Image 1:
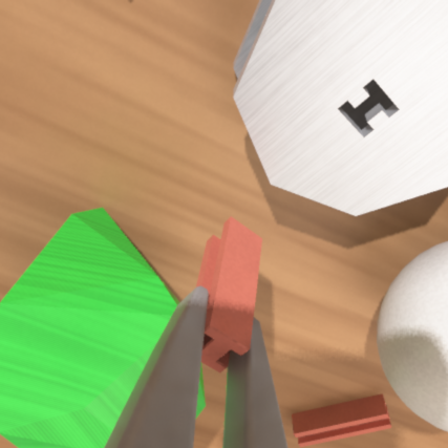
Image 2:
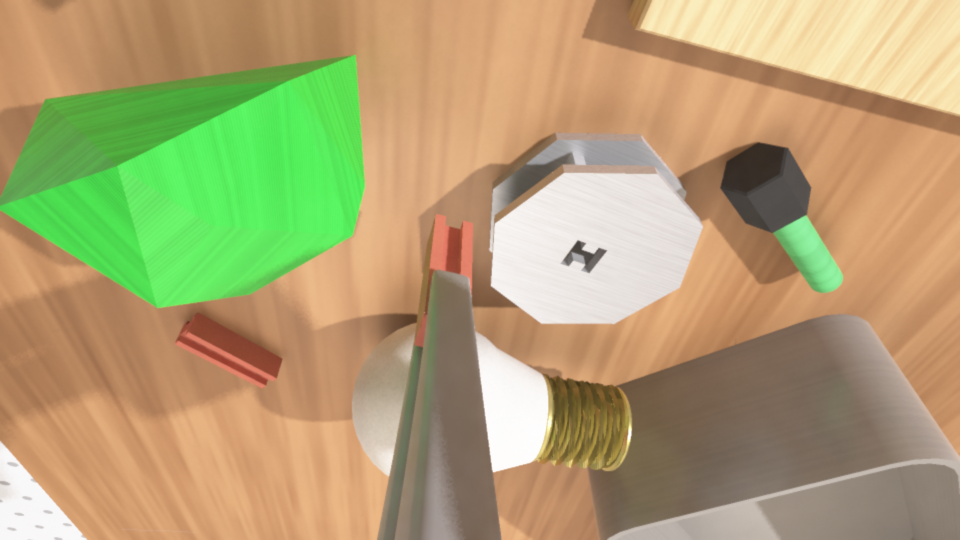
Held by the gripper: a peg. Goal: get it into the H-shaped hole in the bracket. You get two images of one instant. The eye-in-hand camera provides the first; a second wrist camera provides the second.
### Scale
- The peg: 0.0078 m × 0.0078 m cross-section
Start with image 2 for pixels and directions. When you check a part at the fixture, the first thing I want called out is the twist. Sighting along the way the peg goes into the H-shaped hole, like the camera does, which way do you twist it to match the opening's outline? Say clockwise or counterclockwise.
clockwise
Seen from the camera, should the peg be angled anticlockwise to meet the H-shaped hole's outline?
No
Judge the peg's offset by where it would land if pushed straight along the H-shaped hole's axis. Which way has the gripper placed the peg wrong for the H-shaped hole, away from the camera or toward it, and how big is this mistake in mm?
Toward the camera, 18.0 mm.
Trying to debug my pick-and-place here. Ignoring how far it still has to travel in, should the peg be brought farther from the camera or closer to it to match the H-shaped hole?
Farther
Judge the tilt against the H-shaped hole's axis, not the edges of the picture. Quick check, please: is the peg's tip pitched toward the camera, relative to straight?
No
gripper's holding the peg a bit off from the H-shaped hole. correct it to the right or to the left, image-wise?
to the right
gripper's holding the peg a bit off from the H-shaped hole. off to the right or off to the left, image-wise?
to the left
